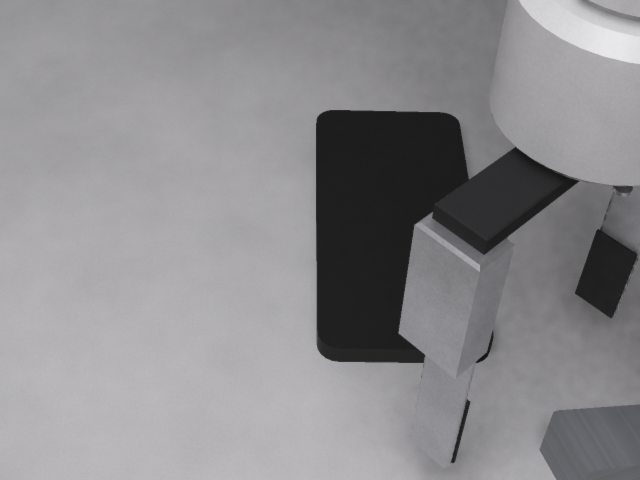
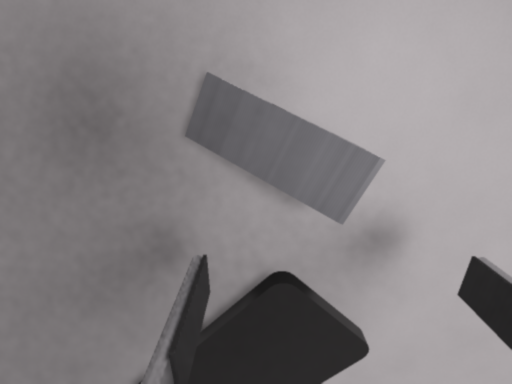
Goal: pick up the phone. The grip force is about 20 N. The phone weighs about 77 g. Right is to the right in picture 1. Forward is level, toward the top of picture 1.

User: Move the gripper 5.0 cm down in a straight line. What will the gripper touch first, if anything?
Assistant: The table
